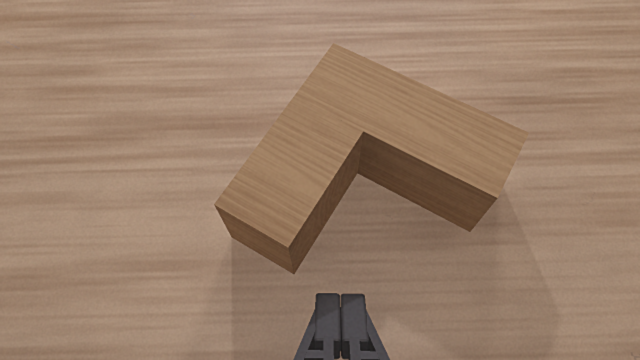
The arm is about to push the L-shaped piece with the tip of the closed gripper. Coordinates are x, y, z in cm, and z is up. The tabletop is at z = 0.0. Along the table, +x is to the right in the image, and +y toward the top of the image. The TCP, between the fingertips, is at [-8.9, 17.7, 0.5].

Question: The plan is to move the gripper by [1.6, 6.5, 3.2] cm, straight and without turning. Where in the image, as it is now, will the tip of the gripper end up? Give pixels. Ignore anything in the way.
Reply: [386, 91]

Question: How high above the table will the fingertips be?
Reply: 3.7 cm

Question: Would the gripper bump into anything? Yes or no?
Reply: Yes

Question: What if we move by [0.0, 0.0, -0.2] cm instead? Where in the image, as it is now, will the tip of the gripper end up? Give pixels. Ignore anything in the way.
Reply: [339, 303]
